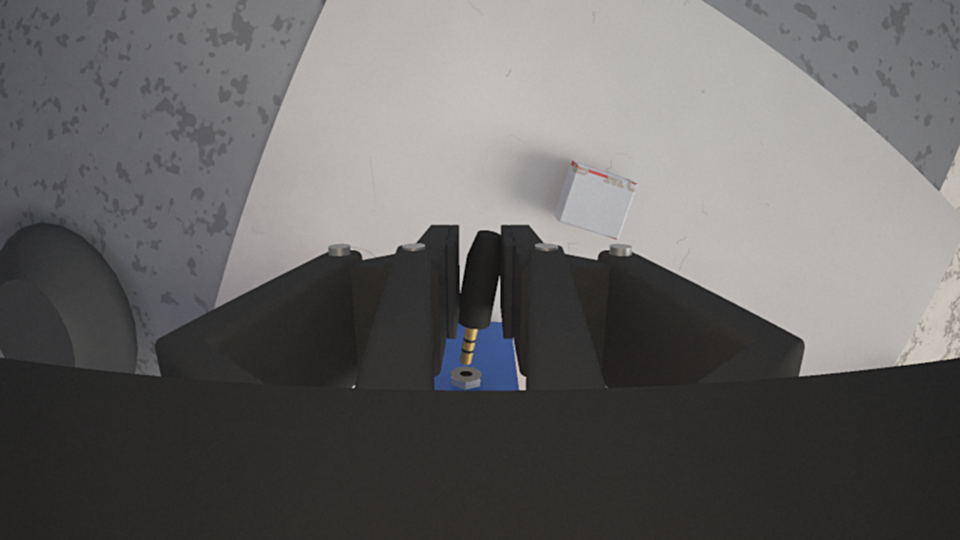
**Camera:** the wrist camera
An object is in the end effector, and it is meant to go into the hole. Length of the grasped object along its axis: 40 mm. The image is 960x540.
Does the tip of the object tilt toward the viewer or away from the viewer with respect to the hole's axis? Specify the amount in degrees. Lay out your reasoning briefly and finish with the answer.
Tip at (465, 362)
30 mm back along its center line: (482, 268)
If it were straight, that would be at (470, 264)
The difference has a component of 2.8 px toward the viewer
At about 1.08 px/mm, that's 2.8 / 1.08 = 2.6 mm
Its tail end leans asin(2.6 / 30) = 5° that way, so its tip points away from the viewer
=> 5° away
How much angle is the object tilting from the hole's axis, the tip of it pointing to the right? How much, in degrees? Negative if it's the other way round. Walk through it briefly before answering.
Tip at (465, 362)
30 mm back along its center line: (482, 268)
If it were straight, that would be at (470, 264)
The difference has a component of 12.7 px to the right
At about 3.7 px/mm, that's 12.7 / 3.7 = 3.4 mm
Its tail end leans asin(3.4 / 30) = 7° that way, so its tip points to the left
=> -7
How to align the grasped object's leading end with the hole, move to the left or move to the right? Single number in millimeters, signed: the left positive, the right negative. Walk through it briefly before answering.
Tip at (465, 362), hole at (466, 373)
Gap along the axis ≈ 2.7 mm
Pushed straight in, it lands at (464, 370)
Its miss has a component of 1.6 px to the left
Scale that way ≈ 3.42 px/mm
Offset = 1.6 / 3.42 = 0.5 mm
=> -0.5
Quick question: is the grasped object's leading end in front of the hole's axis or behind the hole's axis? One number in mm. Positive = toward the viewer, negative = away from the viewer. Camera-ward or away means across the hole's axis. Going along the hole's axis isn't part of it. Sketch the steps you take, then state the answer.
Tip at (465, 362), hole at (466, 373)
Gap along the axis ≈ 2.7 mm
Pushed straight in, it lands at (464, 370)
Its miss has a component of 2.9 px away from the viewer
Scale that way ≈ 1.61 px/mm
Offset = 2.9 / 1.61 = 1.8 mm
=> -1.8
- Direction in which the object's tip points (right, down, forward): [-0.17, 0.91, 0.38]
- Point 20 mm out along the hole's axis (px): (469, 310)
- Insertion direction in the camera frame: [-0.05, 0.95, 0.30]
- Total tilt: 8°
